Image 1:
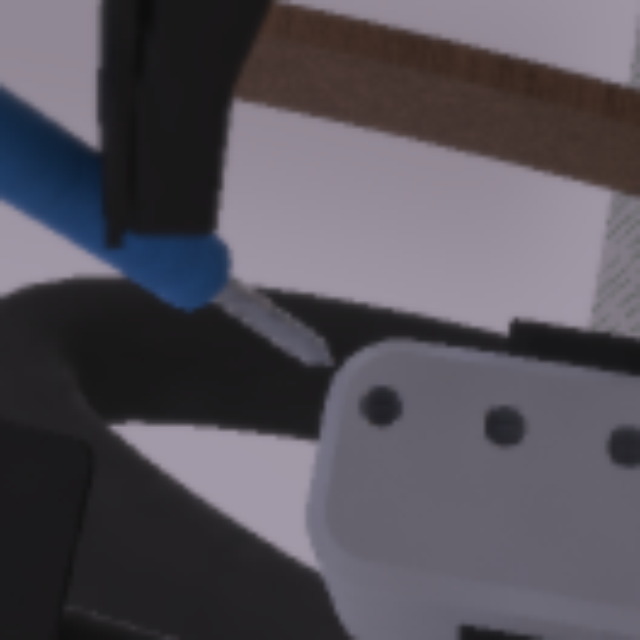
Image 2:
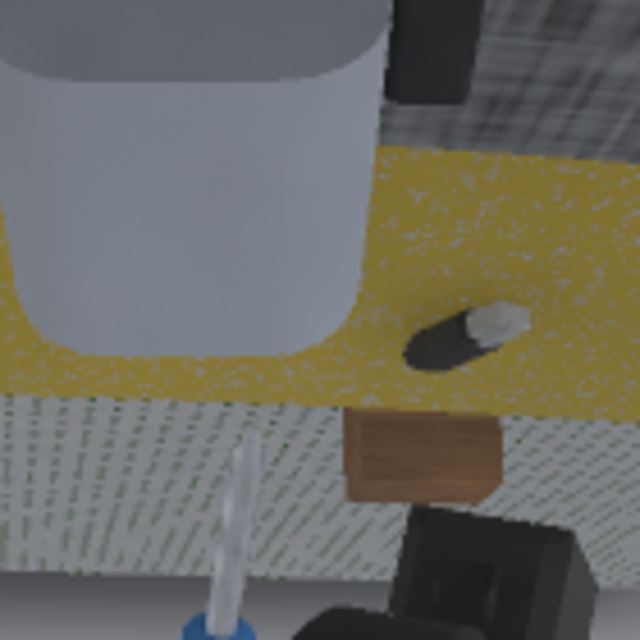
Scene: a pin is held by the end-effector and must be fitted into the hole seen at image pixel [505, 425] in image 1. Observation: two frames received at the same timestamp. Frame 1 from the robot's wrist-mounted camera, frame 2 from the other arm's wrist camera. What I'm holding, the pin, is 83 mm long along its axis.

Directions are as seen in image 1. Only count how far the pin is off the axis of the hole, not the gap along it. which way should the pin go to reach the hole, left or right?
right
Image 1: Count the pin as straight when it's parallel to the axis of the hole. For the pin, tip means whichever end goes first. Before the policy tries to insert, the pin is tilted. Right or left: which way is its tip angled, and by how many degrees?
Right, 19 degrees
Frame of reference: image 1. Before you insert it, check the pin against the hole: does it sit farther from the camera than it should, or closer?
Farther
